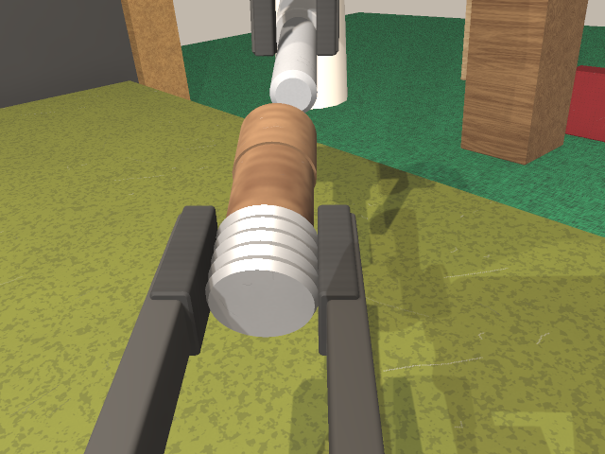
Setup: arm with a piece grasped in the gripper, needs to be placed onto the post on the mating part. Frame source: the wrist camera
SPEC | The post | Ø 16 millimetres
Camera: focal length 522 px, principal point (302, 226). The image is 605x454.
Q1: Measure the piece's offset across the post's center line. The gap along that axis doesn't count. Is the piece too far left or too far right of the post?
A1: left

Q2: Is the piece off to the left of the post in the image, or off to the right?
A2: It's off to the left.

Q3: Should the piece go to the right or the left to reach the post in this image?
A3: The right

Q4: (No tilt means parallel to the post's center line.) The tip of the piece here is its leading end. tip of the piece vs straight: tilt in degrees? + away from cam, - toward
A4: -7°
